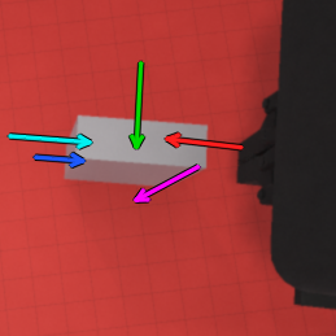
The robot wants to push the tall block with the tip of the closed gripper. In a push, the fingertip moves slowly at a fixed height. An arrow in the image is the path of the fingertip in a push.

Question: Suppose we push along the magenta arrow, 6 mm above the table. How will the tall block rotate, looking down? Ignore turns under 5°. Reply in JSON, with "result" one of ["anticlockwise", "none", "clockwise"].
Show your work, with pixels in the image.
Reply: The push goes from [197, 167] to [136, 199].
In the image, it goes mostly left.
The center of mass is at [127, 155]. Projected to the push's height, it's at [118, 163].
The push's line passes below the center of mass.
Pushing left, below the center of mass, turns it clockwise.
Answer: {"result": "clockwise"}
